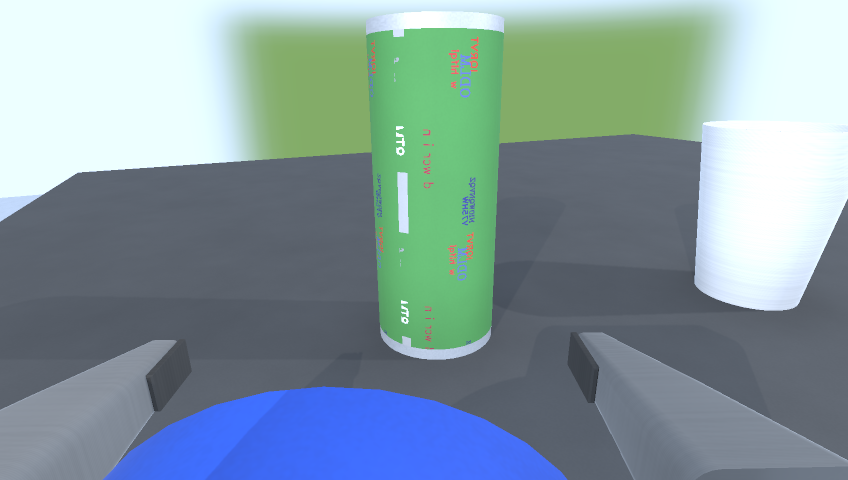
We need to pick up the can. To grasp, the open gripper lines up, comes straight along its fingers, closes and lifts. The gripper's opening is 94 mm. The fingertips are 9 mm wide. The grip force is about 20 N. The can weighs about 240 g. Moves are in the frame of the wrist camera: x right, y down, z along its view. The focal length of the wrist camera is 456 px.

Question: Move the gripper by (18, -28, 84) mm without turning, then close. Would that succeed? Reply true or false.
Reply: true
